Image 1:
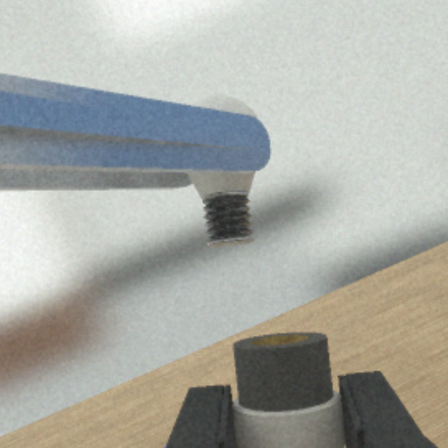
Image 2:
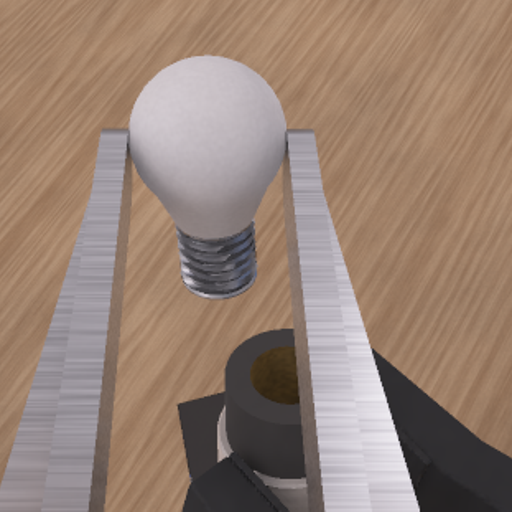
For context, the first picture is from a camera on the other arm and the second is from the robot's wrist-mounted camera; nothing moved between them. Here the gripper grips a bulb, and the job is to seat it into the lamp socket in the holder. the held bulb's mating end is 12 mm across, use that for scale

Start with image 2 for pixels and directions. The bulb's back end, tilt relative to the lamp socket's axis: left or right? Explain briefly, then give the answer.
Leading end at (219, 276)
30 mm back along its center line: (205, 109)
If it were straight, that would be at (214, 112)
The difference has a component of 9.7 px left
At about 7.17 px/mm, that's 9.7 / 7.17 = 1.4 mm
Its back end leans asin(1.4 / 30) = 3° that way, so its leading end points right
Answer: Left
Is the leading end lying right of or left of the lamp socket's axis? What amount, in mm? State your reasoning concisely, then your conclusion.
Leading end at (219, 276), lamp socket at (289, 374)
Gap along the axis ≈ 23.2 mm
Pushed straight in, it lands at (222, 383)
Its miss has a component of 66.3 px left
Scale that way ≈ 6.05 px/mm
Offset = 66.3 / 6.05 = 11.0 mm
Answer: 11.0 mm left
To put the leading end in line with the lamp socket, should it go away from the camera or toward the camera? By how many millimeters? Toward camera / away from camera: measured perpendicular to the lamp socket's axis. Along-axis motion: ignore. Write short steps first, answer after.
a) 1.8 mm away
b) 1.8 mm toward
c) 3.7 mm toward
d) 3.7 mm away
Image 2: leading end at (219, 276), lamp socket at (289, 374)
Image 1: leading end at (230, 243), lamp socket at (279, 340)
Let g be the gap along the axis, d the offset away from image 2's camera, and s the offset to the right in image 2
s ≈ -11.0 mm
In image 2 it looks 14.3 mm out along the axis: 0.69 g + 0.72 d + 0.03 s = 14.3
In image 1 it looks 23.9 mm out along the axis: 0.99 g + 0.11 d - 0.11 s = 23.9
Solving: g = 23.1 mm, d = -1.8 mm
Answer: a
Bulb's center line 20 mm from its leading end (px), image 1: (221, 163)
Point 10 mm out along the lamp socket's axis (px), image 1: (275, 296)
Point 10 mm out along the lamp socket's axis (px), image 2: (289, 330)
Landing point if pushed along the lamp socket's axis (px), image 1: (240, 339)
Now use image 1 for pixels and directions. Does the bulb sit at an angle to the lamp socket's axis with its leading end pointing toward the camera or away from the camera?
Toward
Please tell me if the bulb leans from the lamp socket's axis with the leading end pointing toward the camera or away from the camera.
Toward
